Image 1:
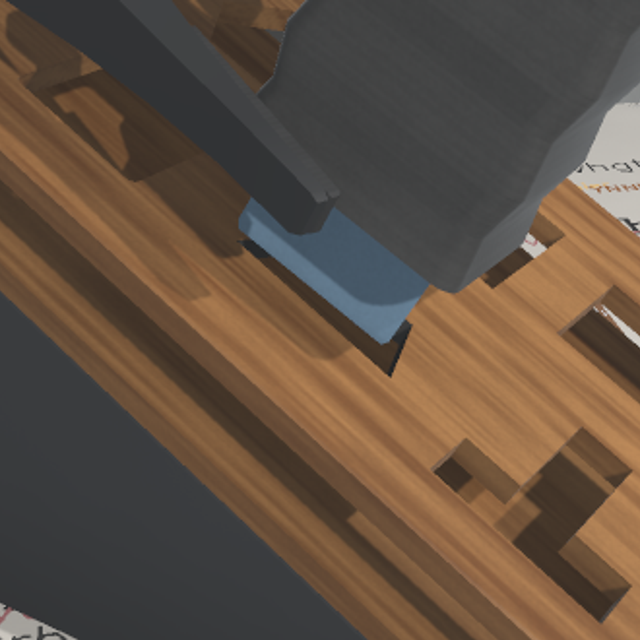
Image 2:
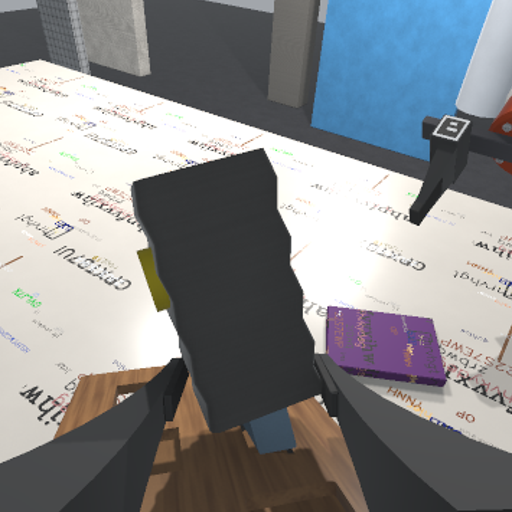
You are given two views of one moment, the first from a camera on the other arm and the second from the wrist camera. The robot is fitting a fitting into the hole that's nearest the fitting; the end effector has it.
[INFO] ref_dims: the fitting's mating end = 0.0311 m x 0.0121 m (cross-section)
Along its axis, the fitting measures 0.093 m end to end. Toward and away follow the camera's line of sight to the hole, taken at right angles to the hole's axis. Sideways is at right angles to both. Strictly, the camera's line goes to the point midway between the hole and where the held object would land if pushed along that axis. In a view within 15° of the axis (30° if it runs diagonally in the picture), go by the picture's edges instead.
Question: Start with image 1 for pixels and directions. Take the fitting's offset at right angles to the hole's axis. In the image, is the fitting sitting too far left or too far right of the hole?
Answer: Left
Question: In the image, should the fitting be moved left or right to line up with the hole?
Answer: Right
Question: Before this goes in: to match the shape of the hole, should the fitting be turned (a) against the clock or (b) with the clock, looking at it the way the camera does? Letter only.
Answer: b
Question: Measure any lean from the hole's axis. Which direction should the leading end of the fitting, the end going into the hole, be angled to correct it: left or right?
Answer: right
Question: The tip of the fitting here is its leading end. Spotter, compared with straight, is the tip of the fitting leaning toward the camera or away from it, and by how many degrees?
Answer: Toward the camera, 11°
